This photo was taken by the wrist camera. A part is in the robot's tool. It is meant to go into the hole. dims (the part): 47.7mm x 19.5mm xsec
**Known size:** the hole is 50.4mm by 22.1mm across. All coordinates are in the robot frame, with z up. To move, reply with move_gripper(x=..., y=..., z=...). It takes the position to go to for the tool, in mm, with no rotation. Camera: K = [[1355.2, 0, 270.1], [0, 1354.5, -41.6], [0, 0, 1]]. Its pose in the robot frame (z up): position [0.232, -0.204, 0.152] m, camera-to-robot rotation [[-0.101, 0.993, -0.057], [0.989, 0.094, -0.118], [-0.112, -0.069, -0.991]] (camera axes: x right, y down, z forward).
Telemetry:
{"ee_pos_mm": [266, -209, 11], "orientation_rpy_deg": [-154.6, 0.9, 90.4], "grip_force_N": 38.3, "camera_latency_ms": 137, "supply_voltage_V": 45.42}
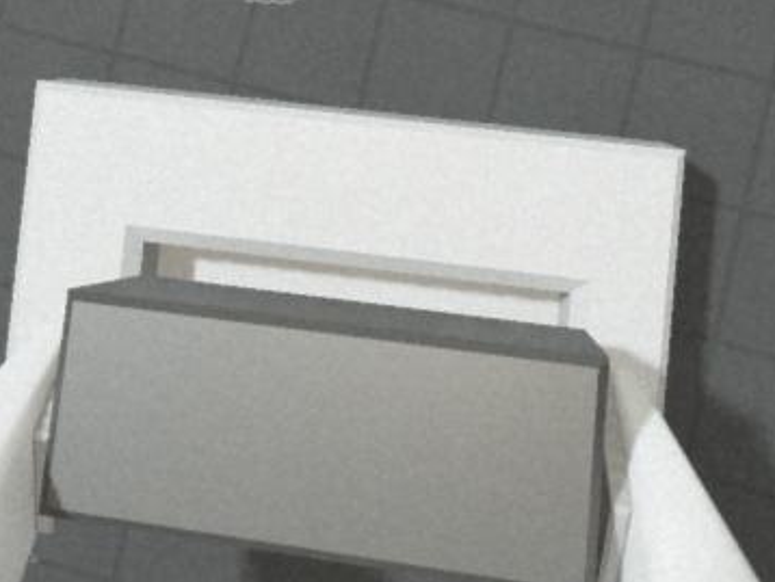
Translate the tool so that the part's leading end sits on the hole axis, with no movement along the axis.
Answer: move_gripper(x=266, y=-210, z=11)
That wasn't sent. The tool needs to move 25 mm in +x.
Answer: move_gripper(x=291, y=-209, z=11)
